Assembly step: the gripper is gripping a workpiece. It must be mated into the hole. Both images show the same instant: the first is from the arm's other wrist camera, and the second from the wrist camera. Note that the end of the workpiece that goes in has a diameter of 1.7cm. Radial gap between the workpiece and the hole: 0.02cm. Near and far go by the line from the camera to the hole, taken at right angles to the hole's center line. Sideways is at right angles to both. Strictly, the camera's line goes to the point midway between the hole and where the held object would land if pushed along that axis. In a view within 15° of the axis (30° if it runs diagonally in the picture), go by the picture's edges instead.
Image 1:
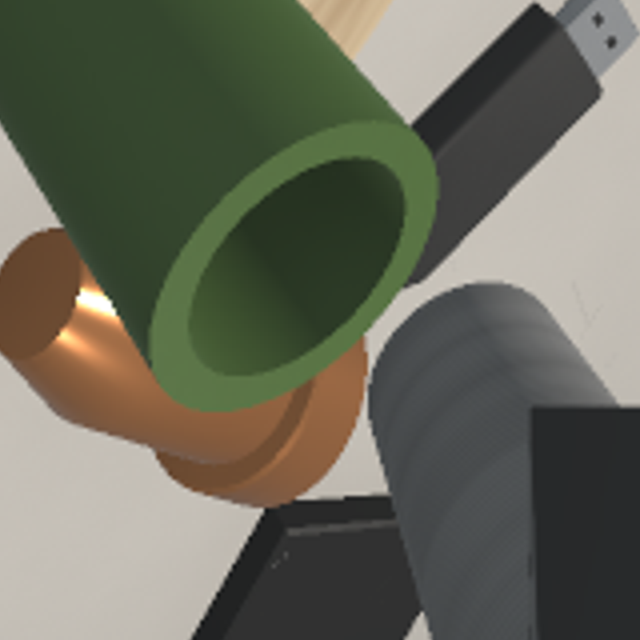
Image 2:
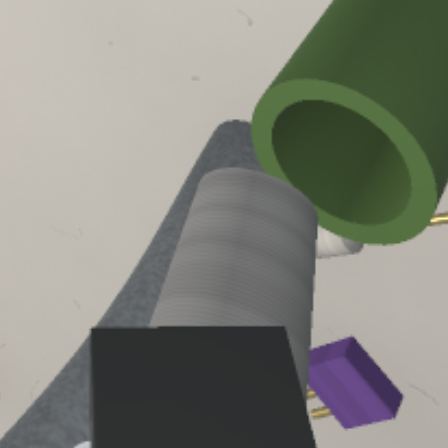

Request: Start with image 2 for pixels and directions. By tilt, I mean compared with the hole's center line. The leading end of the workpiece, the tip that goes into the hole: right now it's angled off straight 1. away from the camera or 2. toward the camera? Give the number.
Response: 2
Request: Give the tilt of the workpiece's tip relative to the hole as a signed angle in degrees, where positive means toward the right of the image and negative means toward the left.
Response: -18°
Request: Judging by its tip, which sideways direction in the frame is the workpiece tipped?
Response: Left
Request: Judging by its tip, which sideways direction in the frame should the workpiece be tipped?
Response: Right
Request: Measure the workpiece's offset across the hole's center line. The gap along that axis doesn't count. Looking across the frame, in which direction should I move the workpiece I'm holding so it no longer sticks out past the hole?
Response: To the right.
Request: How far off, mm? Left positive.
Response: 5 mm
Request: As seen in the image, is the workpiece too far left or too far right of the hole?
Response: Too far left
